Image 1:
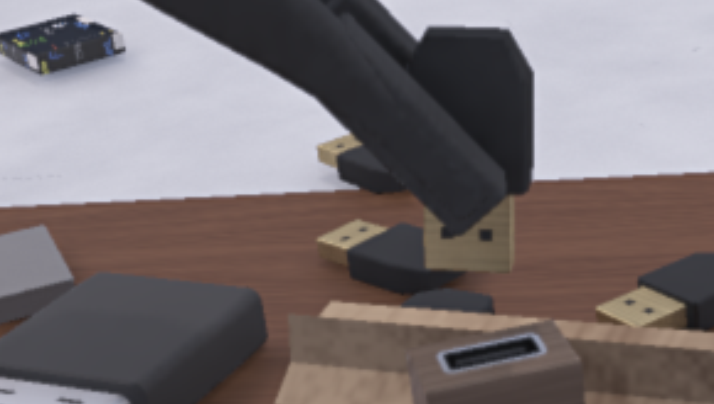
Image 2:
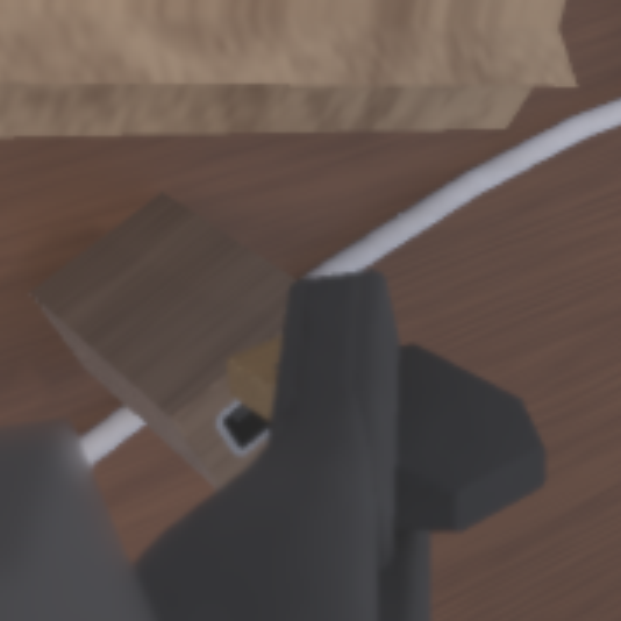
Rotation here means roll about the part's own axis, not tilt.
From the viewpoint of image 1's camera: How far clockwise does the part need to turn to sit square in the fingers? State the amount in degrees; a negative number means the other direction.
-10
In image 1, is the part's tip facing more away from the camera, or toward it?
Away
